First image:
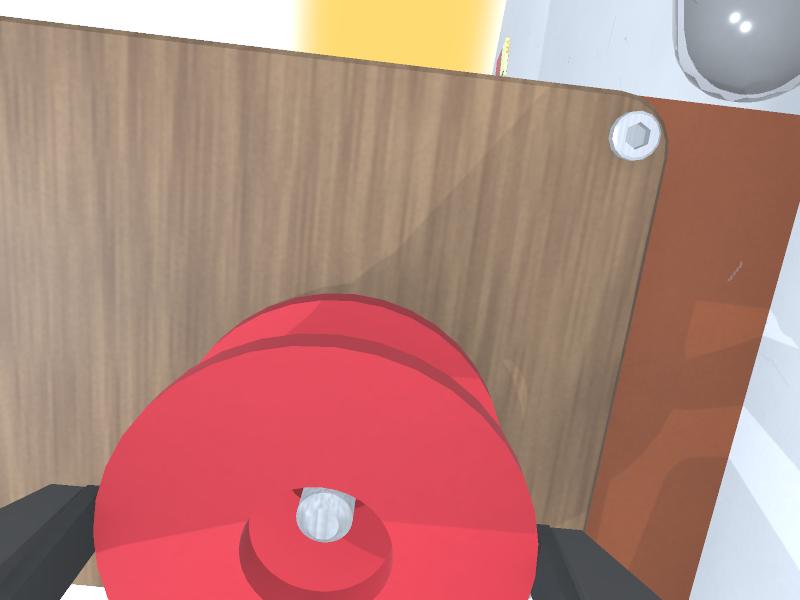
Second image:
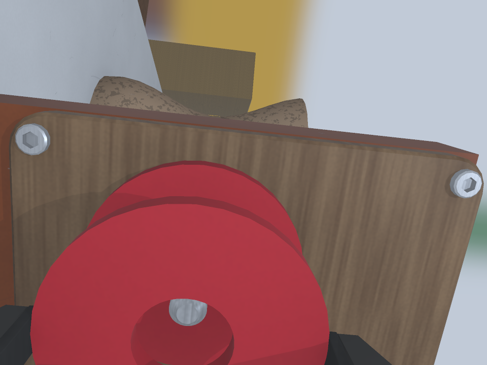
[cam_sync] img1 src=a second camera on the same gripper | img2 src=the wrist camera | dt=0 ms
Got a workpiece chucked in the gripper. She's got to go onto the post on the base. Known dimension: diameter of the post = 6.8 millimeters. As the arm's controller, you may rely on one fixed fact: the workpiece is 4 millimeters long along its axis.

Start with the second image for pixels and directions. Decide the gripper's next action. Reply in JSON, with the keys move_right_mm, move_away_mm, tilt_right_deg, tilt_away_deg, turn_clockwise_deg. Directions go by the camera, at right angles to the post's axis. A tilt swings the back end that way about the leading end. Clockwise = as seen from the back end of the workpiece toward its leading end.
{"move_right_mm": 0.0, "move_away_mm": -1.1, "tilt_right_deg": 0, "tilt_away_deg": 0, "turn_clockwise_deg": 0}
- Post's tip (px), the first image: (322, 525)
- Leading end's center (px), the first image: (321, 530)
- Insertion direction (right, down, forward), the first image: [0.00, -0.25, 0.97]
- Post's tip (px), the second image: (187, 314)
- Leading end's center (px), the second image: (185, 328)
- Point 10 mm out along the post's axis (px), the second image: (181, 353)
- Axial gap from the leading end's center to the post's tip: 2.4 mm
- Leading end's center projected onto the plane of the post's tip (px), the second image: (186, 319)
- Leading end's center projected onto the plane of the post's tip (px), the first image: (324, 517)
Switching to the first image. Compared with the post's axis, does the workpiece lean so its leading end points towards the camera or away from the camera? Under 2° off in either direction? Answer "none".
none
